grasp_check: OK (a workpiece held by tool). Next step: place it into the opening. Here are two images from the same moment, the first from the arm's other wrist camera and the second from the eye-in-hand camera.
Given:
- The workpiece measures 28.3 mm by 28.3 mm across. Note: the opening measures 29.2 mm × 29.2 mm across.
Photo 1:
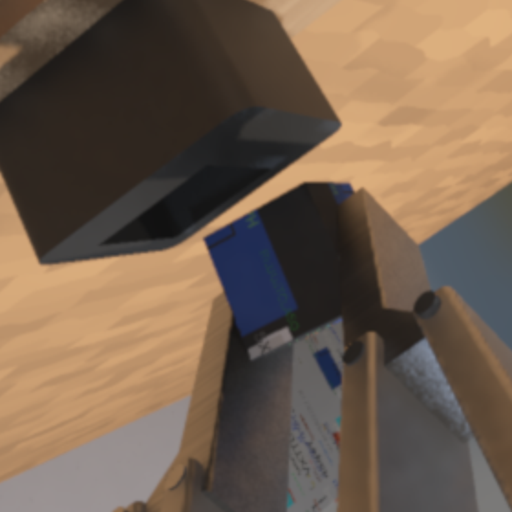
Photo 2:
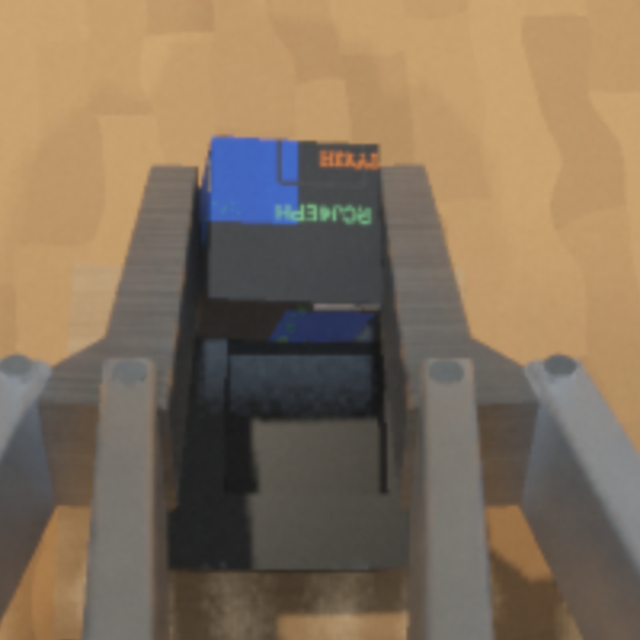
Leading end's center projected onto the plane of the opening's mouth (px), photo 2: (272, 275)
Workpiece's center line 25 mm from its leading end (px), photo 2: (293, 226)

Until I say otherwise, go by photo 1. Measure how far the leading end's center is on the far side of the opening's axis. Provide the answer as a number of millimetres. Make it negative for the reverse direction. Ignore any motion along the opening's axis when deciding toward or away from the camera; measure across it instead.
22

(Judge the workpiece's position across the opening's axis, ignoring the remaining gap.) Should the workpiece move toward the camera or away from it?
toward
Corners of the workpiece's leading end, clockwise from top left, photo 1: (202, 237), (304, 181), (349, 181), (258, 231)
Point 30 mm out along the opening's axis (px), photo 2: (316, 388)
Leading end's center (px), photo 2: (273, 267)
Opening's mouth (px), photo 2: (306, 417)
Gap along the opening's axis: 5 mm
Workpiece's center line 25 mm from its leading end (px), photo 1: (322, 309)
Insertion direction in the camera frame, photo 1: [-0.50, -0.80, 0.35]

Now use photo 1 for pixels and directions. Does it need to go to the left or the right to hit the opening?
left

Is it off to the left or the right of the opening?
right
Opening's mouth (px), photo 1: (189, 205)
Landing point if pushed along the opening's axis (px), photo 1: (268, 188)
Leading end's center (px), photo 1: (279, 208)

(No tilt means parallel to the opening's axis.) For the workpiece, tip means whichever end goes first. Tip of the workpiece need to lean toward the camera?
No

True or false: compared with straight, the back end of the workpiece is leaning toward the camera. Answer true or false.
false
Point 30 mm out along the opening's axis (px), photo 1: (256, 335)
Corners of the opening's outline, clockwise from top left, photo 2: (227, 340), (384, 340), (388, 493), (224, 494)

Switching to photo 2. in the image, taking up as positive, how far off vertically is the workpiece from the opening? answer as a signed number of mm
+27 mm

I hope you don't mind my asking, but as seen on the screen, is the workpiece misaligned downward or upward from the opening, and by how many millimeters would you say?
Upward, 27 mm
